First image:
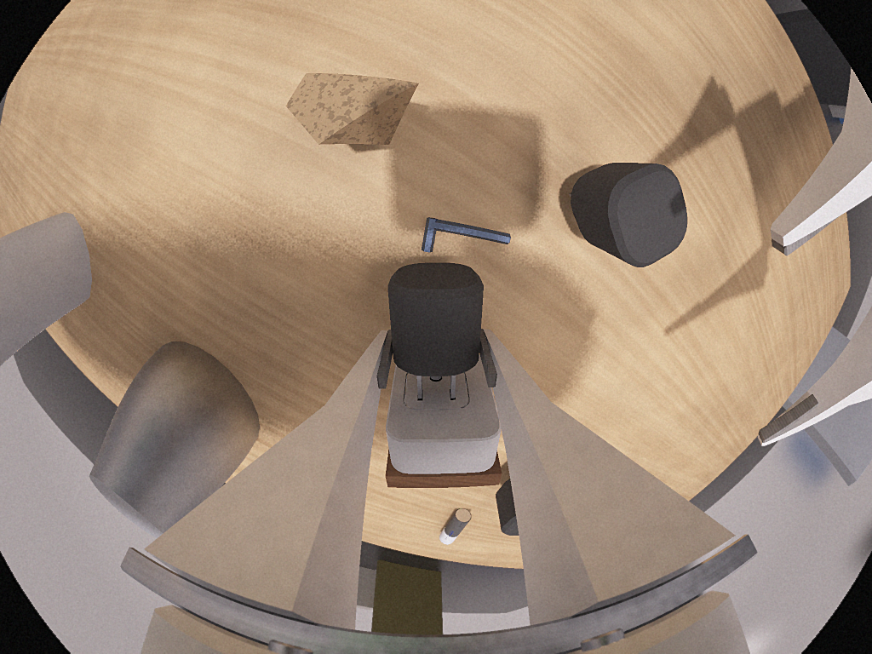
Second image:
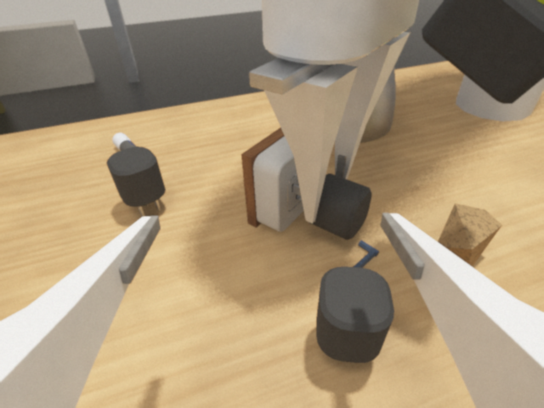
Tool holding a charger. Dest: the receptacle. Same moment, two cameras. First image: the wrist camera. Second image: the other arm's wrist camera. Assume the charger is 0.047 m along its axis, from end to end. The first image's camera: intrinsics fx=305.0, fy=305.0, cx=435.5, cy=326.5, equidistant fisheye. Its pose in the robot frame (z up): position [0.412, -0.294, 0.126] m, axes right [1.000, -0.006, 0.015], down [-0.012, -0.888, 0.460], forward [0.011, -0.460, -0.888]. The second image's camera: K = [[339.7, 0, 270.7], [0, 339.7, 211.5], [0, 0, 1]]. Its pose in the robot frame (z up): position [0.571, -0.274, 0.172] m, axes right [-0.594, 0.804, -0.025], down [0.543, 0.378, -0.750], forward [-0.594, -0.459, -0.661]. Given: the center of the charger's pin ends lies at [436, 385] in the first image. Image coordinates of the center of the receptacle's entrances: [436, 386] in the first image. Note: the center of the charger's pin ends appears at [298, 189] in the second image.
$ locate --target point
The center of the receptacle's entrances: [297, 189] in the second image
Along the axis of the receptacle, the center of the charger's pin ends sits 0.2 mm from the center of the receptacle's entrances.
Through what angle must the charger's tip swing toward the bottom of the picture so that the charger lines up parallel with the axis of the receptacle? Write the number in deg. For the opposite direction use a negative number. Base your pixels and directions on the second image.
0
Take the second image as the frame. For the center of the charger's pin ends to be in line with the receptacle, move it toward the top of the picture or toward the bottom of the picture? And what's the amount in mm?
0.2 mm up
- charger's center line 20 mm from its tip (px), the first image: [435, 343]
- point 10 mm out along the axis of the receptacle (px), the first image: [436, 366]
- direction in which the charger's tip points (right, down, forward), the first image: [0.01, 0.89, 0.46]
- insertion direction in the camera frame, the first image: [0.01, 0.89, 0.46]
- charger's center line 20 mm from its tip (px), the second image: [323, 199]
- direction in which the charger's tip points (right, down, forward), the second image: [-0.80, -0.38, 0.46]
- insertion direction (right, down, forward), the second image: [-0.80, -0.38, 0.46]
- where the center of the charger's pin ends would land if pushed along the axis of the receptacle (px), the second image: [297, 189]
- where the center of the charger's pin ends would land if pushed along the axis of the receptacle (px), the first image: [436, 386]
